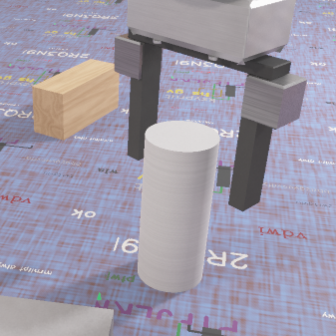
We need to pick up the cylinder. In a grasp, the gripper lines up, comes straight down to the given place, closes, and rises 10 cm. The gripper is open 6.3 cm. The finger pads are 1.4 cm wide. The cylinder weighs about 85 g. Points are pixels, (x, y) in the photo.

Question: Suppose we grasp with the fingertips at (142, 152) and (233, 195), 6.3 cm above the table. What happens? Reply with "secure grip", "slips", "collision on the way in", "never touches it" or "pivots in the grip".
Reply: secure grip
